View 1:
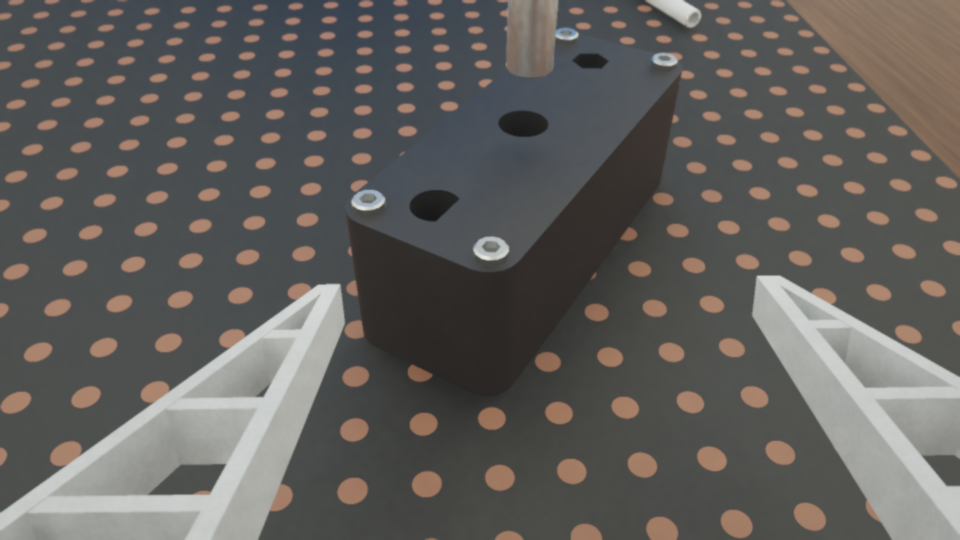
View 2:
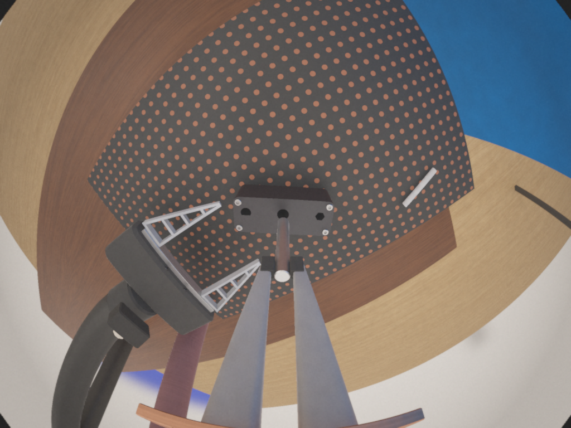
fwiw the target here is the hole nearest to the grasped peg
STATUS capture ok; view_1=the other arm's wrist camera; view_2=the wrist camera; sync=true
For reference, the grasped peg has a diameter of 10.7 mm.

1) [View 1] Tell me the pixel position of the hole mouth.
[523, 123]
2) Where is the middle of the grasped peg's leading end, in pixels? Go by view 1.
[529, 68]
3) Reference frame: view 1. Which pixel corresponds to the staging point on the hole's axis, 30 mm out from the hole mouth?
[528, 1]
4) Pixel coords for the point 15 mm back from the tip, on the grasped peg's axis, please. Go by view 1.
[532, 4]
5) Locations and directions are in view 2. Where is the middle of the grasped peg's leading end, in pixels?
[283, 222]
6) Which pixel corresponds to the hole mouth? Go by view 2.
[283, 214]
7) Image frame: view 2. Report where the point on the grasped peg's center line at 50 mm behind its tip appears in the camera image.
[282, 254]
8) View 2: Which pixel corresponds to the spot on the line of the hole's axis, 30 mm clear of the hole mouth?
[282, 230]
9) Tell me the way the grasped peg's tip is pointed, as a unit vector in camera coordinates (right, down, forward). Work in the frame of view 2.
[0.00, -0.48, 0.88]
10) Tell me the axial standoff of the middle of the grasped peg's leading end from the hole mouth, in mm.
14 mm
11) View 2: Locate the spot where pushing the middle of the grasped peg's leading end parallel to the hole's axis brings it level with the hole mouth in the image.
[283, 215]
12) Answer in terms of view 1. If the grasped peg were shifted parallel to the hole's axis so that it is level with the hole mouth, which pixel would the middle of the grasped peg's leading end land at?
[526, 123]
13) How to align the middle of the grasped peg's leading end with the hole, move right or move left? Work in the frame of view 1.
left
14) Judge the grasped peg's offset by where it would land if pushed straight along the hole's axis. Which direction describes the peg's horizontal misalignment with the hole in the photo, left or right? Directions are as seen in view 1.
Right
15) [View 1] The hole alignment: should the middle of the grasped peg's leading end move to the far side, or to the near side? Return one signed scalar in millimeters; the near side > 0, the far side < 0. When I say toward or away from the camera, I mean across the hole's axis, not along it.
0
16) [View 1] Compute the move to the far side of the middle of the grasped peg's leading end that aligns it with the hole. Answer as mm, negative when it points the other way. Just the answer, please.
0
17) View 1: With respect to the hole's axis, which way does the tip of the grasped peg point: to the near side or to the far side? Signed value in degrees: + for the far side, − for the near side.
0.0
